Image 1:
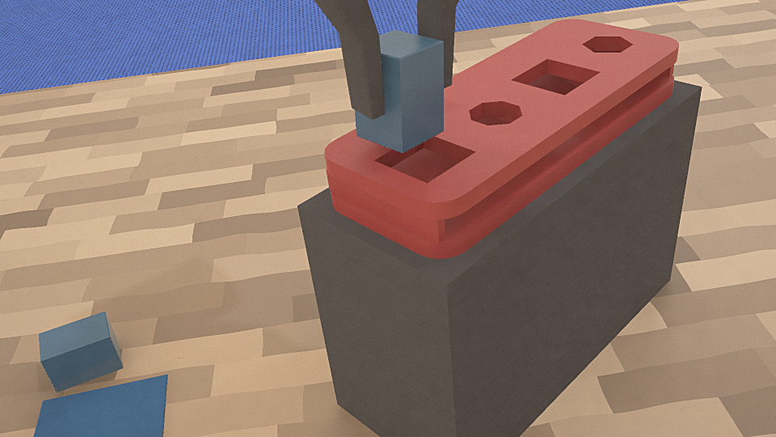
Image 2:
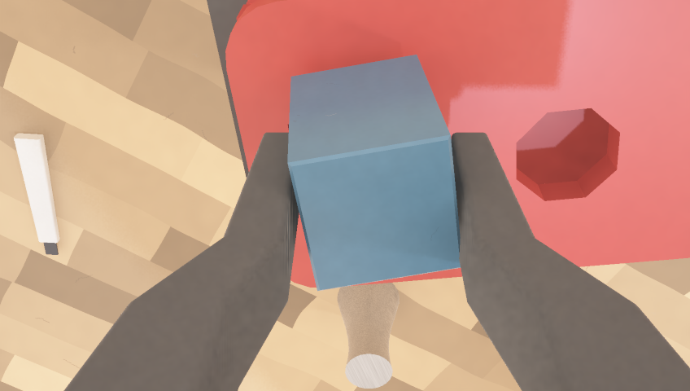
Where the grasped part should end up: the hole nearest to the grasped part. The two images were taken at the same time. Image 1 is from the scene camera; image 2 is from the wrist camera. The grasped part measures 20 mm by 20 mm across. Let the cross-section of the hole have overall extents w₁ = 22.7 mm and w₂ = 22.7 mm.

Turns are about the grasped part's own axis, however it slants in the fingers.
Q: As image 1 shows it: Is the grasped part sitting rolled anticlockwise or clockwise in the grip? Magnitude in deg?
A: Anticlockwise, 9°
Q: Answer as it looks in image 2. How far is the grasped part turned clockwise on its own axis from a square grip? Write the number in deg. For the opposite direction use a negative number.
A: -9
